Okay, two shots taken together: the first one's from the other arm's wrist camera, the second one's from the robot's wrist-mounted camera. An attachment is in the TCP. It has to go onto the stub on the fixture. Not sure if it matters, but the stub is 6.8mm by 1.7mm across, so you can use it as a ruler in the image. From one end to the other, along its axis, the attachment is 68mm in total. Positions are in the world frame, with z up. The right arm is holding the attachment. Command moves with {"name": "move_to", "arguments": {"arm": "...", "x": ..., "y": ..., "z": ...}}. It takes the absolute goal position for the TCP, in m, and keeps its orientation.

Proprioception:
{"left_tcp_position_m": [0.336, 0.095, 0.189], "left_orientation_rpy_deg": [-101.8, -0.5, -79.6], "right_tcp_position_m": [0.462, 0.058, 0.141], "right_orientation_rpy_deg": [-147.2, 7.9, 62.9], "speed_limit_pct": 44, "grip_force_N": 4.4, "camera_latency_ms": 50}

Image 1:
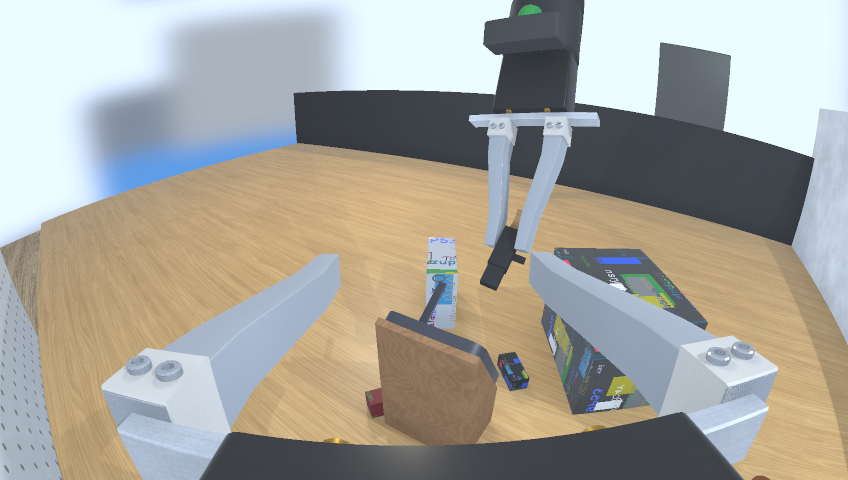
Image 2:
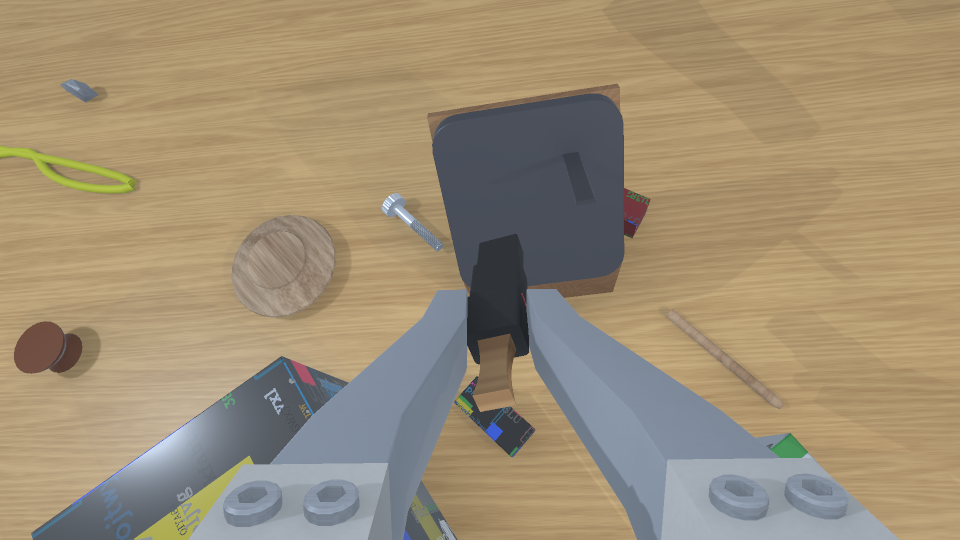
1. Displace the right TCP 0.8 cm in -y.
{"name": "move_to", "arguments": {"arm": "right", "x": 0.462, "y": 0.050, "z": 0.141}}
